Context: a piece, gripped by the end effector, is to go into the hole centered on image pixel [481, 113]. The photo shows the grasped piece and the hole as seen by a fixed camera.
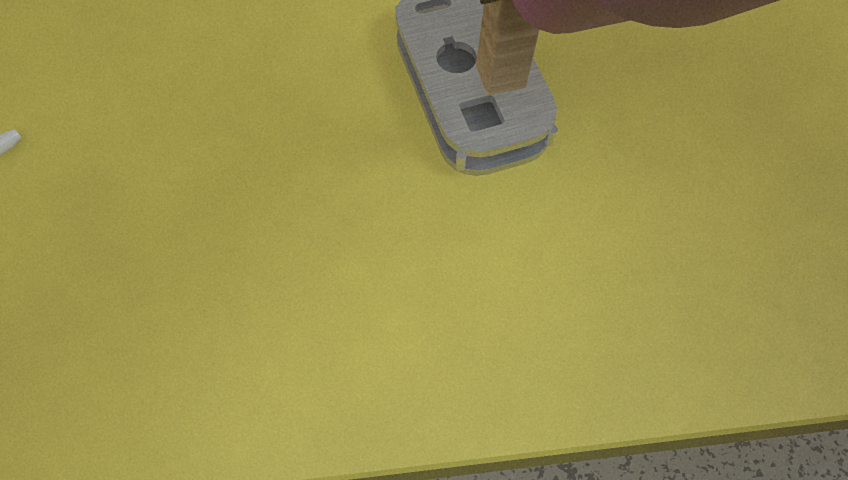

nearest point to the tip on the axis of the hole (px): (489, 52)
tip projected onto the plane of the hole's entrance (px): (491, 134)
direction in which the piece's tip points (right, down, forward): [-0.02, 0.43, 0.90]
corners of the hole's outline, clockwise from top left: (457, 103), (492, 94), (505, 122), (470, 132)
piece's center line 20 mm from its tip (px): (506, 45)
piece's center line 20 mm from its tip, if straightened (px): (505, 44)
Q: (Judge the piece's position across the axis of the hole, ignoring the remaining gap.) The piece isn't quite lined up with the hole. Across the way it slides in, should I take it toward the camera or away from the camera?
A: away
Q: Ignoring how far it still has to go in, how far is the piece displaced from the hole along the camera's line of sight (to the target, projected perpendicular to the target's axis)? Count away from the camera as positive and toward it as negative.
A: -12.0 mm
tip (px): (501, 75)
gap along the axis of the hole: 45.6 mm
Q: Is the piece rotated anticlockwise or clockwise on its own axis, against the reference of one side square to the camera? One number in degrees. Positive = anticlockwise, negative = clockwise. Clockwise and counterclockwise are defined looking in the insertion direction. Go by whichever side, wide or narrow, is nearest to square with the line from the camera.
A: 26
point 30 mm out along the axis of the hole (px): (486, 74)
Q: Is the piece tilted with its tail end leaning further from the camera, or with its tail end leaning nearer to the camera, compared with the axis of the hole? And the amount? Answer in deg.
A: 1 degree nearer
